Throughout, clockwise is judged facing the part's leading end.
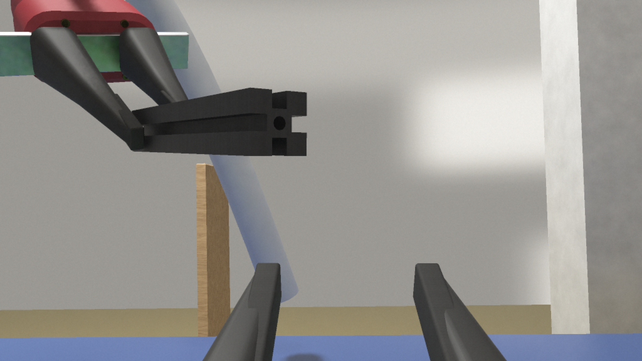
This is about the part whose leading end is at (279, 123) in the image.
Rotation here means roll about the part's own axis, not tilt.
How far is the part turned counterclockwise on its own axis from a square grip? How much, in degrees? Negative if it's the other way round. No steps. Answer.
-8
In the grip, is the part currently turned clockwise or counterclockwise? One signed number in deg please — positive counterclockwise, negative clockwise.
-8
